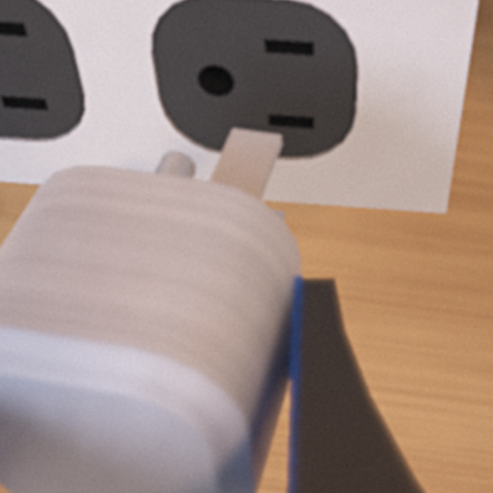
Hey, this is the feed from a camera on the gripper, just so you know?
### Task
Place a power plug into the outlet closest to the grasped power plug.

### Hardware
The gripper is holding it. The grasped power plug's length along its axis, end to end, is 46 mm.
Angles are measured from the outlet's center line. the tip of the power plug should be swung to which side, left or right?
left

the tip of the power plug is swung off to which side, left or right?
right

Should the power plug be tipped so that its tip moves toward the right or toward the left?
Its tip should move toward the left.

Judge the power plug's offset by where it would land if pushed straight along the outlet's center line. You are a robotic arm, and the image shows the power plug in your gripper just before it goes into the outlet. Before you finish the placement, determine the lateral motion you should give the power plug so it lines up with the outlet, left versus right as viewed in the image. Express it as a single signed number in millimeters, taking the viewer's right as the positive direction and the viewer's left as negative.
+1.4 mm
